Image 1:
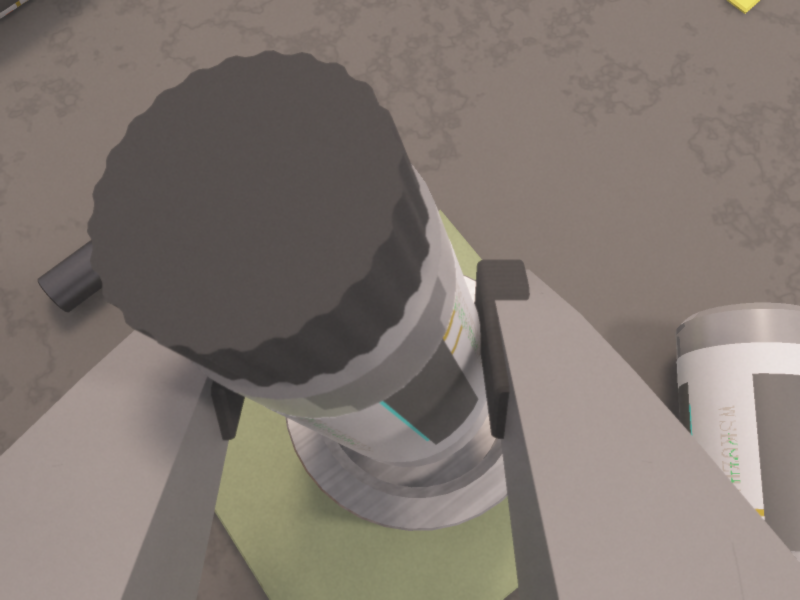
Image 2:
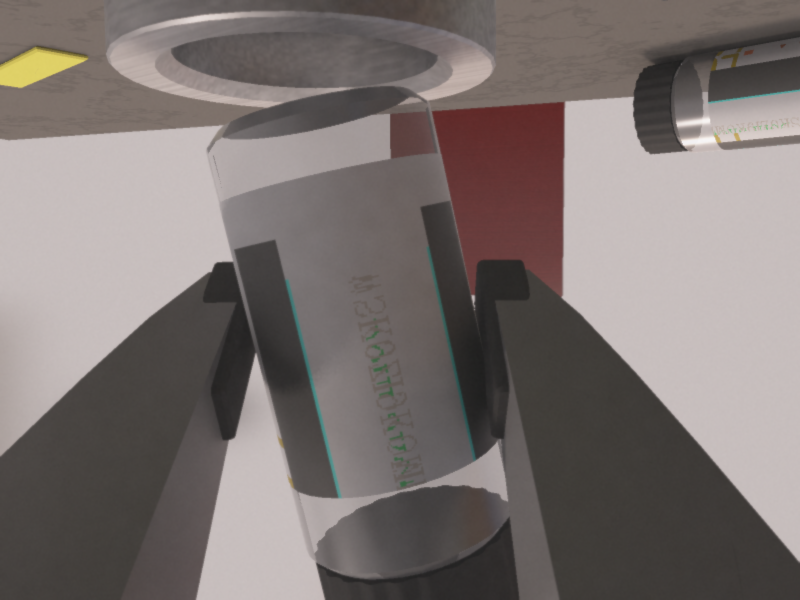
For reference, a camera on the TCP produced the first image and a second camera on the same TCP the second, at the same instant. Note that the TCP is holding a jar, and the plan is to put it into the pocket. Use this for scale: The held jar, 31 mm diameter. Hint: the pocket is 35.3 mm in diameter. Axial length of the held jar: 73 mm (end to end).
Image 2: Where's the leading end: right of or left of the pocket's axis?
right

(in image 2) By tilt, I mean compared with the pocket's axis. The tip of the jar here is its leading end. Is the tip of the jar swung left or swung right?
It's swung left.

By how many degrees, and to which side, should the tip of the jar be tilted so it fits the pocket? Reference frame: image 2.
12° to the right
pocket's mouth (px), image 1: (416, 390)
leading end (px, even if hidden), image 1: (411, 381)
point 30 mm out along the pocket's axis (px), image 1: (418, 351)
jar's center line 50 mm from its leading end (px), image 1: (323, 283)
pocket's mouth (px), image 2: (307, 75)
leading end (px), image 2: (316, 115)
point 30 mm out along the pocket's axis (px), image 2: (312, 295)
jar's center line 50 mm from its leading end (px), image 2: (396, 459)
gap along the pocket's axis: 5.2 mm
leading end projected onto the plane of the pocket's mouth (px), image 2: (315, 76)
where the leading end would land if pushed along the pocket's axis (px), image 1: (411, 386)

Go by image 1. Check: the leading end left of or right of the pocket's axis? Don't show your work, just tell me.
left
